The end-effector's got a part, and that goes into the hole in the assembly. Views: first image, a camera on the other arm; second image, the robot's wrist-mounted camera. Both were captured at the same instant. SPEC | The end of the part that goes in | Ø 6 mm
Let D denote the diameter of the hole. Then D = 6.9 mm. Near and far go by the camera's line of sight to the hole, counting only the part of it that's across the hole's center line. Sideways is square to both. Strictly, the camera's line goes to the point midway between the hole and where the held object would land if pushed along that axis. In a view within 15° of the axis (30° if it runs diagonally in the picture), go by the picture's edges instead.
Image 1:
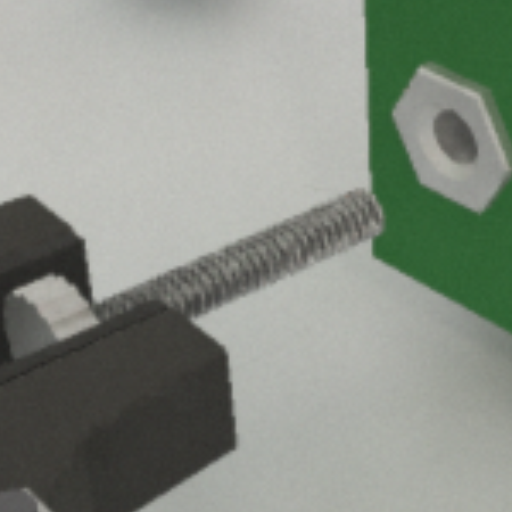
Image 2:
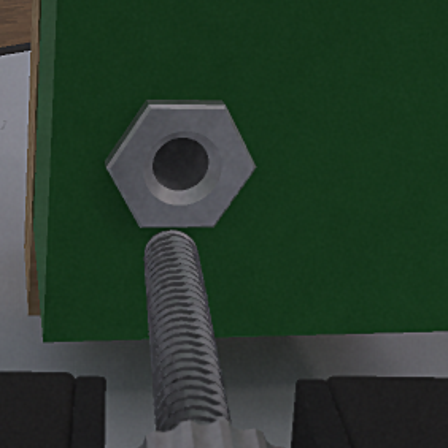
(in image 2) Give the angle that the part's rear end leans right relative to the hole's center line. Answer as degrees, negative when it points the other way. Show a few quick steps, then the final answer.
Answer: Tip at x=170, y=253
20 mm back along its center line: x=185, y=363
If it were straight, that would be at x=214, y=366
The difference has a component of 25.4 px left
At about 11.54 px/mm, that's 25.4 / 11.54 = 2.2 mm
Its rear end leans asin(2.2 / 20) = 6° that way, so its tip points right
Final answer: -6
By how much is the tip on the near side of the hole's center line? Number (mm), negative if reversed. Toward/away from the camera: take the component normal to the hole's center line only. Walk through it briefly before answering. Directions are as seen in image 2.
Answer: Image 2: tip at x=170, y=253, hole at x=182, y=168
Image 1: tip at x=369, y=210, hole at x=447, y=142
Let g be the gap along the axis, d the offset away from image 2's camera, and s the offset to the right in image 2
s ≈ -5.2 mm
In image 2 it looks 7.6 mm out along the axis: 0.44 g + 0.9 d + 0.05 s = 7.6
In image 1 it looks 11.4 mm out along the axis: 0.79 g + 0.18 d - 0.59 s = 11.4
Solving: g = 9.6 mm, d = 4.0 mm
Final answer: -4.0
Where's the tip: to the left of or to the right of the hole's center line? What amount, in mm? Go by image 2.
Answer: Left, 5.2 mm
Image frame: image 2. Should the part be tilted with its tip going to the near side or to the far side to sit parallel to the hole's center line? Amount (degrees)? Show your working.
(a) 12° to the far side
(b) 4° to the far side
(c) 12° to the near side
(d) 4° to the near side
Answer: Tip at x=170, y=253
20 mm back along its center line: x=185, y=363
If it were straight, that would be at x=214, y=366
The difference has a component of 12.8 px to the near side
At about 9.71 px/mm, that's 12.8 / 9.71 = 1.3 mm
Its rear end leans asin(1.3 / 20) = 4° that way, so its tip points to the far side
Final answer: d
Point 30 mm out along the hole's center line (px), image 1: x=246, y=258
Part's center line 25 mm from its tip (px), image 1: x=177, y=297
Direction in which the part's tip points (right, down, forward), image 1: [0.73, -0.33, 0.60]
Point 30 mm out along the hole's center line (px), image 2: x=254, y=308
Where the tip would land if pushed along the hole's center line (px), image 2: x=155, y=213
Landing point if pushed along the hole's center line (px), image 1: x=429, y=175
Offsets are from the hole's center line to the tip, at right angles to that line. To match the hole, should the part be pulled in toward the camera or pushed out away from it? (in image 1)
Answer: Pulled in
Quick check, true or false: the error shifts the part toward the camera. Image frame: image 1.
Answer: False
